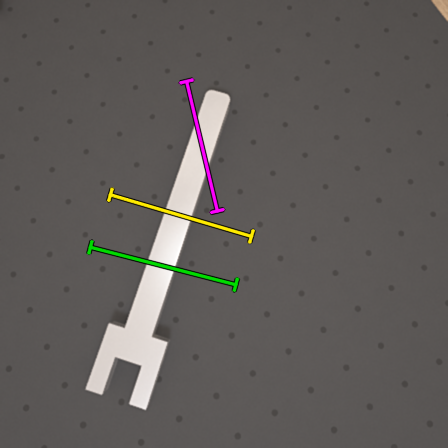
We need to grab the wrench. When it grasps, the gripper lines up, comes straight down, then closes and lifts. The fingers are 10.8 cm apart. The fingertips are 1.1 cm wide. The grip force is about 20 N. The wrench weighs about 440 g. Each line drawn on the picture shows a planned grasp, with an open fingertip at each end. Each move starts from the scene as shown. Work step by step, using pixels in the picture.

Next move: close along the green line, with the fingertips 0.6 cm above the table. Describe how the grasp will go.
Open fingertips: (90, 247) and (235, 284)
Way in: clear.
The fingers overlap it by 0.5 cm from their tips.
Width at the pads: 1.9 cm
Once gripped, the pads press on it head-on.
Weight: about 440 g
Center of mass: (168, 248), 1.3 cm horizontally from the middle of where it's gripped
The pads can hold that.
Answer: It's held firmly, and lifts cleanly.

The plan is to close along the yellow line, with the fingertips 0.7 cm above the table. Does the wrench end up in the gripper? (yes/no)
Open fingertips: (110, 194) and (251, 236)
Way in: clear.
The fingers overlap it by 0.4 cm from their tips.
Width at the pads: 1.8 cm
Once gripped, the pads press on it head-on.
Weight: about 440 g
Center of mass: (168, 248), 2.5 cm horizontally from the middle of where it's gripped
The pads can hold that.
Answer: yes
